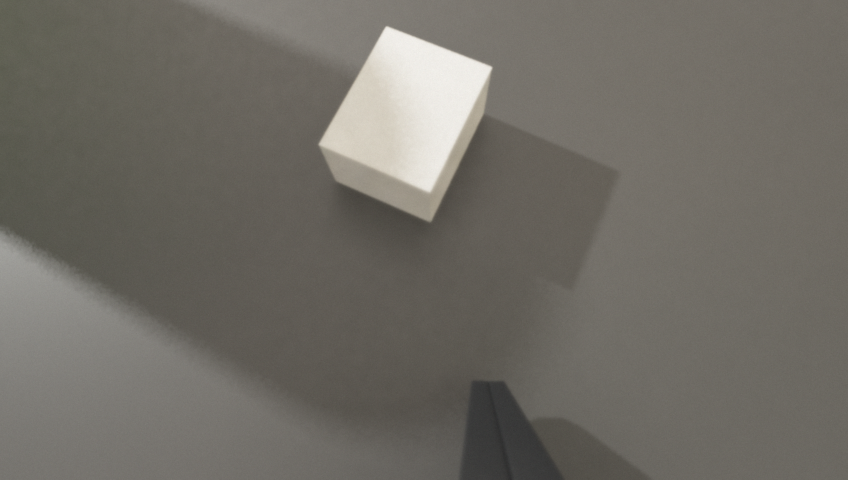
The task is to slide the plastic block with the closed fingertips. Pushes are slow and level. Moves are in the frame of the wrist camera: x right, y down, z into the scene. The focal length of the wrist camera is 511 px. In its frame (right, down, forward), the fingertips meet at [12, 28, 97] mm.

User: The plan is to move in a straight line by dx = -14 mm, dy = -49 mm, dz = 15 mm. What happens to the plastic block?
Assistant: It slides along with almost no turn.
